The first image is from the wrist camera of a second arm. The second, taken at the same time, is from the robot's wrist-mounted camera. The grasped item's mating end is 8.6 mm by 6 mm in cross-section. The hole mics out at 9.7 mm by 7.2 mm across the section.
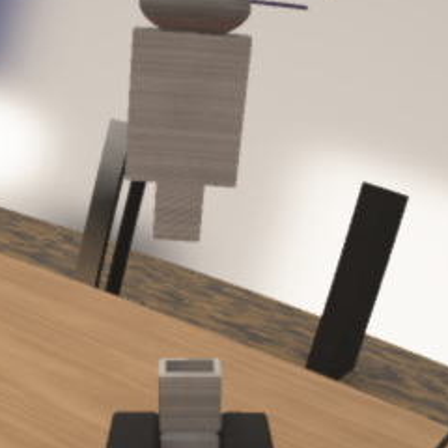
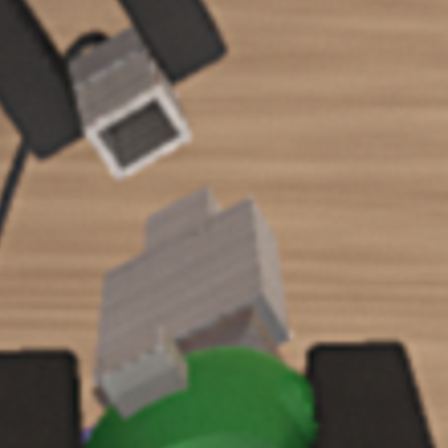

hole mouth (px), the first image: [189, 366]
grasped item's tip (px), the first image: [176, 234]
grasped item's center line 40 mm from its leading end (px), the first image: [193, 20]
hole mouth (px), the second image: [138, 134]
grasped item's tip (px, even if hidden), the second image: [188, 219]
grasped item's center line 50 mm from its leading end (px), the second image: [193, 417]
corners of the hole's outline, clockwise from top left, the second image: [95, 133], [156, 96], [182, 135], [121, 171]
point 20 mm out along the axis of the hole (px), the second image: [161, 205]
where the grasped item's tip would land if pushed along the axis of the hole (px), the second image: [156, 125]
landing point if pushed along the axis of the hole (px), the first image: [176, 365]

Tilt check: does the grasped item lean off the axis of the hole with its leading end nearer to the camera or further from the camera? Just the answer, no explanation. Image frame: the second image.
further

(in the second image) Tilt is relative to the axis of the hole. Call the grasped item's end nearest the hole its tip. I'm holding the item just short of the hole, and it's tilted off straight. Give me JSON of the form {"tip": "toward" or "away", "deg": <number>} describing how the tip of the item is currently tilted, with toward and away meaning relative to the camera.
{"tip": "away", "deg": 10}

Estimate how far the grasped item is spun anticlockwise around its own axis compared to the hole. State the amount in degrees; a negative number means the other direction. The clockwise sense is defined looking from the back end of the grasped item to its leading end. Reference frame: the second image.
-1

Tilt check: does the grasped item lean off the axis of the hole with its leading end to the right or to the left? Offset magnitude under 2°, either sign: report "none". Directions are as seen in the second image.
right

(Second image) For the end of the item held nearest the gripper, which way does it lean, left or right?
left
